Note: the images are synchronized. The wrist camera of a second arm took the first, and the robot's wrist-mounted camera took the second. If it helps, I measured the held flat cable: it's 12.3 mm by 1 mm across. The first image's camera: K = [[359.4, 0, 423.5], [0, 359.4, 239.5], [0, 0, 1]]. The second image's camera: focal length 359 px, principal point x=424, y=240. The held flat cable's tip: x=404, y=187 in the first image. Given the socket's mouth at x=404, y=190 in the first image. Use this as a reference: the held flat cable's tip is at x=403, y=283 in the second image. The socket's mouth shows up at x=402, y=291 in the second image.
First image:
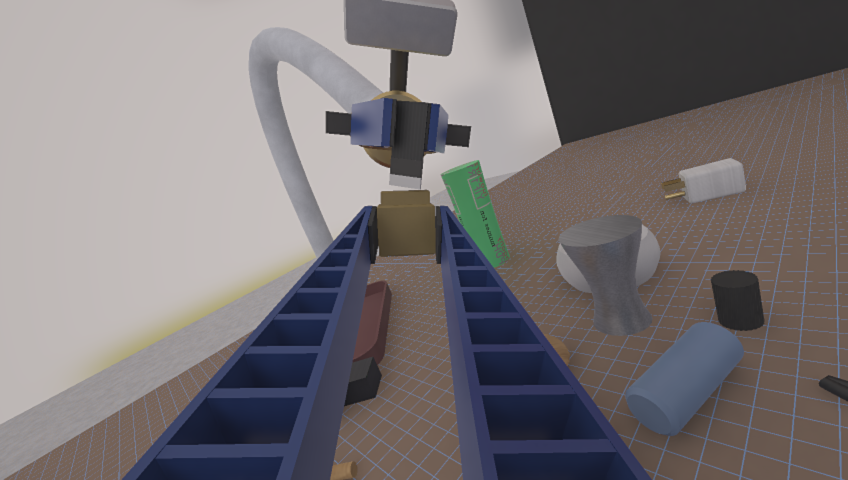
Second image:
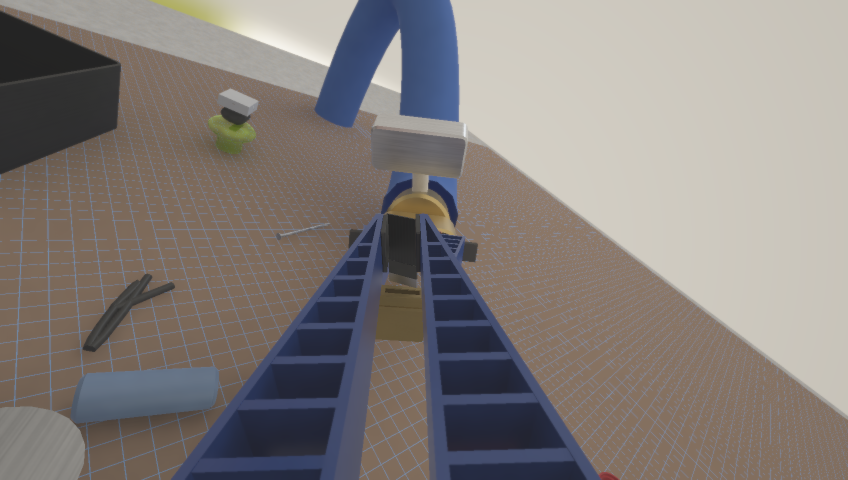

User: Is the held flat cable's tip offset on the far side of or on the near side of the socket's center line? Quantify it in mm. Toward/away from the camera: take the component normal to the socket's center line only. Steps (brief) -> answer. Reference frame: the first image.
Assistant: The first image: tip at x=404, y=187, socket at x=404, y=190
The second image: tip at x=403, y=283, socket at x=402, y=291
Let g be the gap along the axis, d the offset away from the first image's camera, and s the offset to the right in the first image
s ≈ 0.1 mm
In the first image it looks 1.3 mm out along the axis: 1.0 g + 0.04 d = 1.3
In the second image it looks 3.0 mm out along the axis: 0.75 g - 0.66 d = 3.0
Solving: g = 1.4 mm, d = -2.9 mm
So: 2.9 mm to the near side

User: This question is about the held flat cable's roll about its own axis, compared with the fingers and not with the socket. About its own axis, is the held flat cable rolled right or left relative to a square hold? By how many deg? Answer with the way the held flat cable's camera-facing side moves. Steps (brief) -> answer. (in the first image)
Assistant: Across its tip, its midline runs from x=389, y=184 to x=420, y=189
Square in the fingers, that would run from x=387, y=185 to x=421, y=188
So it's rolled about 27° left
So: 27° left

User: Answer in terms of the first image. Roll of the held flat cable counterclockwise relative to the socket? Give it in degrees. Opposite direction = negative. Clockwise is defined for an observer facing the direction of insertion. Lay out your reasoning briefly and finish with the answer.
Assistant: Across its tip, its midline runs from x=389, y=184 to x=420, y=189
Matched to the socket, that would run from x=387, y=185 to x=421, y=188
So it's rolled about 27° clockwise
So: -27

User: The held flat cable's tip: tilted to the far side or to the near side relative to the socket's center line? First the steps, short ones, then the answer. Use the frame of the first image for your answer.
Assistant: If it were straight, the held flat cable would be seen about 88° from end-on
It's seen about 82° from end-on
Its back end leans 88 - 82 = 6° to the near side, so its tip points to the far side
So: Far side
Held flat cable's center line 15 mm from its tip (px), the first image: x=408, y=144
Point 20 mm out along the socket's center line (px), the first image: x=402, y=135
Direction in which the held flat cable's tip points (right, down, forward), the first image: [-0.10, 0.96, 0.27]
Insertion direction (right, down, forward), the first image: [0.03, 0.98, 0.18]
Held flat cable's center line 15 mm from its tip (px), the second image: x=402, y=251
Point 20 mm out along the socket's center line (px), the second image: x=407, y=250
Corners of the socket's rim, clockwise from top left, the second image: x=385, y=288, x=419, y=290, x=419, y=294, x=385, y=292
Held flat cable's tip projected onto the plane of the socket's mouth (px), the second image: x=403, y=286
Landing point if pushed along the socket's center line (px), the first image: x=404, y=191
